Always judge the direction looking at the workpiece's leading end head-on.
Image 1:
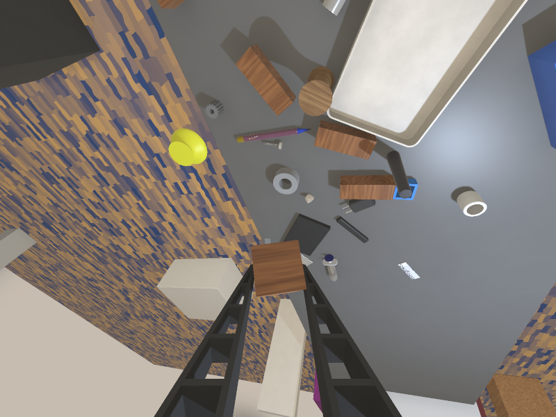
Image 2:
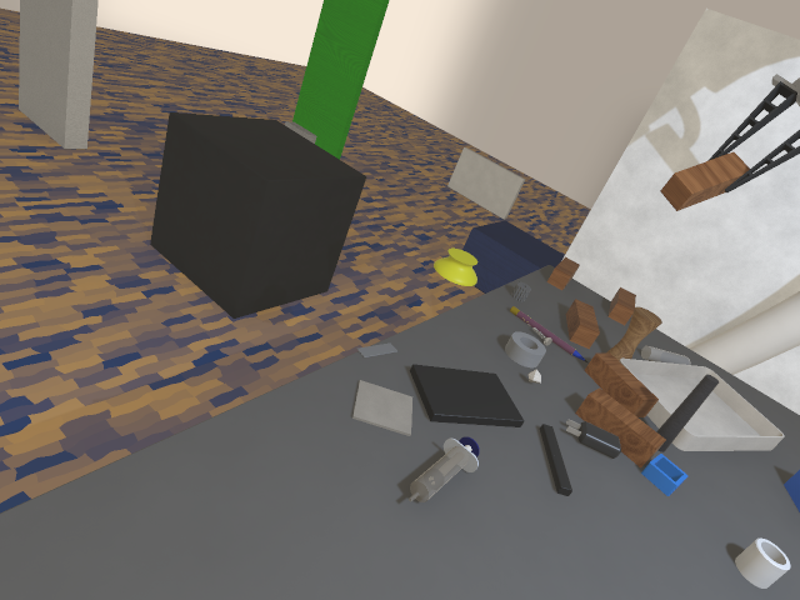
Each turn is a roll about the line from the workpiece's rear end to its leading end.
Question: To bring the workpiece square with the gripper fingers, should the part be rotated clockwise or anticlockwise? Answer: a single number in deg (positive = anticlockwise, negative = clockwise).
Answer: +8
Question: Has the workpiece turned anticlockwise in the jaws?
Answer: no
